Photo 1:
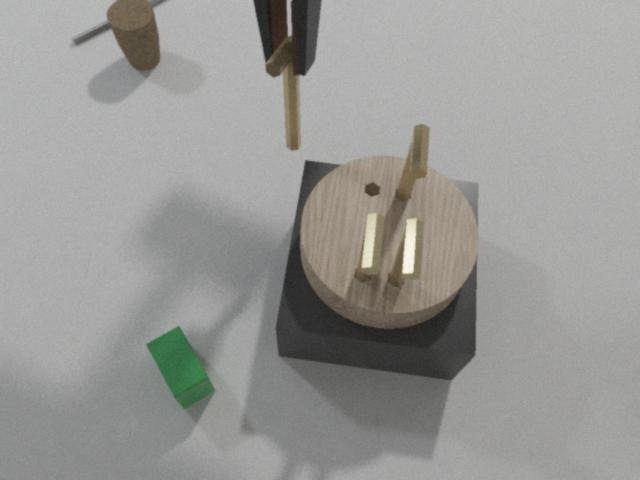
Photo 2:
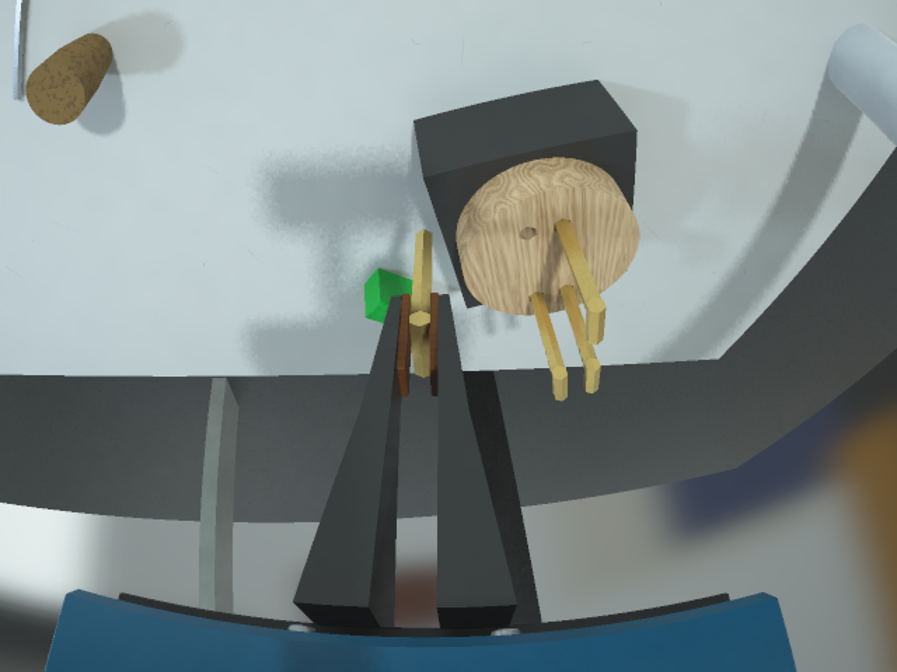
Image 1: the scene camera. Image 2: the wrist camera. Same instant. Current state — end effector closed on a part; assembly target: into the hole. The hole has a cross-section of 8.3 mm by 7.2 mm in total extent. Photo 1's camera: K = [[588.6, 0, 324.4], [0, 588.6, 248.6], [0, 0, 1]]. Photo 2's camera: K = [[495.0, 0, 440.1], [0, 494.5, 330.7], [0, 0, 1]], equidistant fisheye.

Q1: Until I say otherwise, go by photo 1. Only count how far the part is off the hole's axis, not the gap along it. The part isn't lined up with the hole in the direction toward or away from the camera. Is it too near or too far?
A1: Too far
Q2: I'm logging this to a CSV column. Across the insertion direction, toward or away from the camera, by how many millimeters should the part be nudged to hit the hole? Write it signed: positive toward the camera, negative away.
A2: 18.6
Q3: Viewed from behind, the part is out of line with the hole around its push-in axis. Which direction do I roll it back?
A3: Counterclockwise
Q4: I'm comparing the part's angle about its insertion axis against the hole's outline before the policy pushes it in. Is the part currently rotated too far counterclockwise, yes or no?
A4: No.
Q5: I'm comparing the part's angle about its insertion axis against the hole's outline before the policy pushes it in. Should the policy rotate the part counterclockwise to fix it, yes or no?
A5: Yes.
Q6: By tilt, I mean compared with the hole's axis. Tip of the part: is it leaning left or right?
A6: Right.
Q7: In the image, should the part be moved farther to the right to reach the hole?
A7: Yes
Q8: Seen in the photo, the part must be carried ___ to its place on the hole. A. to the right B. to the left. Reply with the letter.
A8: A
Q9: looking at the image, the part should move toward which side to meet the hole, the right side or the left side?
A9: the right side
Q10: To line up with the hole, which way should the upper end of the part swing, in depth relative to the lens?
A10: Toward the lens
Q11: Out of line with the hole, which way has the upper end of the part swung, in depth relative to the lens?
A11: Away from the lens
